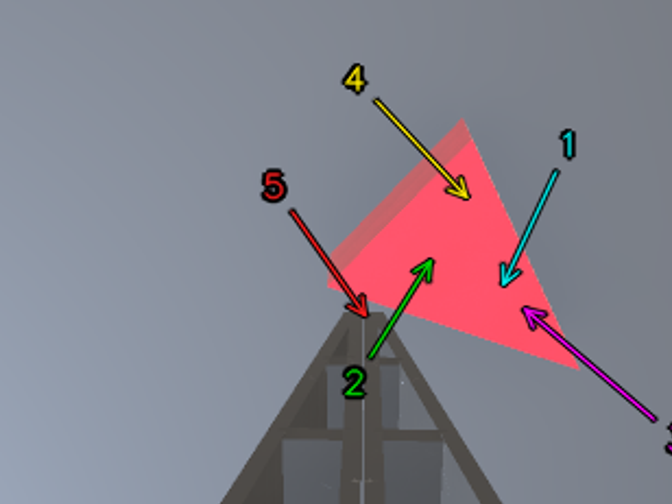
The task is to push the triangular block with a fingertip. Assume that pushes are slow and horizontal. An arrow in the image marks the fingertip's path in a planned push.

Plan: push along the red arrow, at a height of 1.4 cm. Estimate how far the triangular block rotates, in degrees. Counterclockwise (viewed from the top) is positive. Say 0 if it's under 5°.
30
